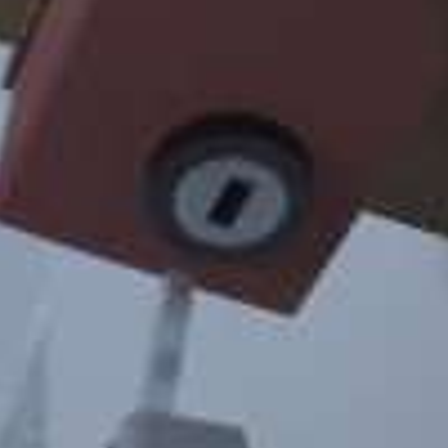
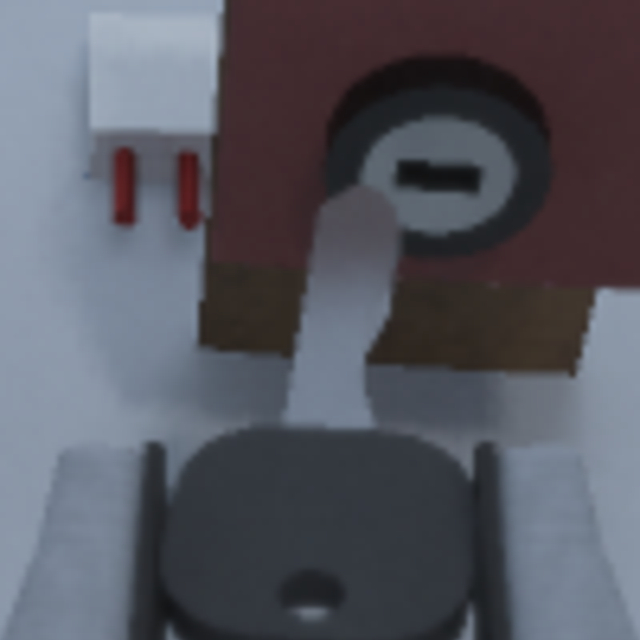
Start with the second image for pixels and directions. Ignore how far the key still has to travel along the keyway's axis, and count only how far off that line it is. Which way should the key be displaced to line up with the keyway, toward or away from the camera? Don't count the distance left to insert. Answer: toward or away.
away
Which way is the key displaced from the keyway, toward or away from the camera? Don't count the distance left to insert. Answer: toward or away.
toward
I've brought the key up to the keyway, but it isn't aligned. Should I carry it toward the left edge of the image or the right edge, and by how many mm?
The right edge, 6 mm
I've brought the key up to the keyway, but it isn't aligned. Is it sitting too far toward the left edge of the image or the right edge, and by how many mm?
The left edge, 6 mm
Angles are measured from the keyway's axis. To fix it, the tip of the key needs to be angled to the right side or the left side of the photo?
It needs to be angled to the left side.
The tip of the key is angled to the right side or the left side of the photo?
It is angled to the right side.
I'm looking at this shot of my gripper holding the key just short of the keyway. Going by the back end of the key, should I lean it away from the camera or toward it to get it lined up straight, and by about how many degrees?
Away from the camera, 4°
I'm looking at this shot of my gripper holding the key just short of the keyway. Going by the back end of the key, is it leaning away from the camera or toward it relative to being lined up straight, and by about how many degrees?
Toward the camera, 4°
